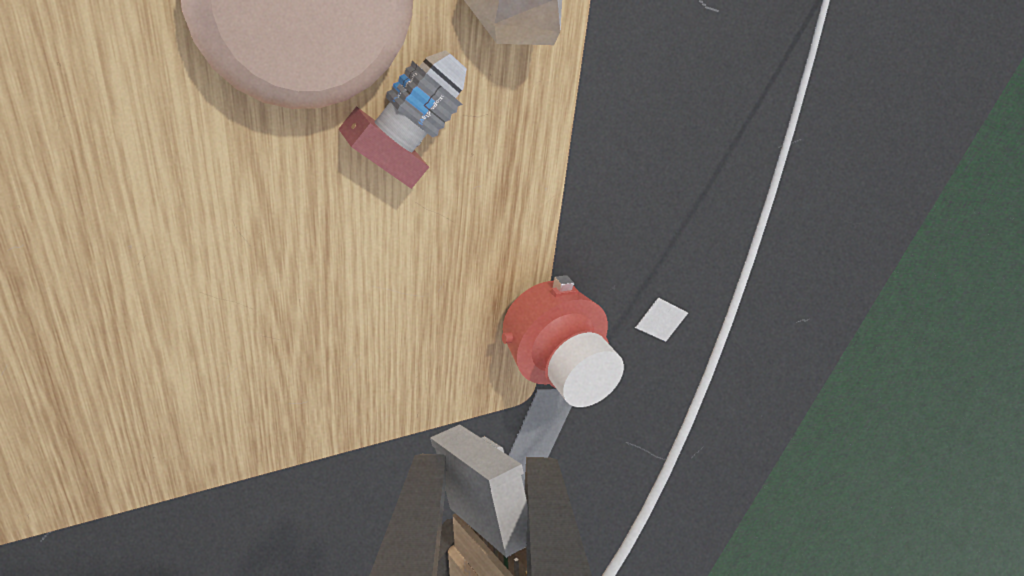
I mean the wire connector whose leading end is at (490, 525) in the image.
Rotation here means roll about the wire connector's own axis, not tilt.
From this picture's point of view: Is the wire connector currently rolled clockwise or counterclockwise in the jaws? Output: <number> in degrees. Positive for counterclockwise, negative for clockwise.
31
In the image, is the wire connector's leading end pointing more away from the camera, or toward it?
away
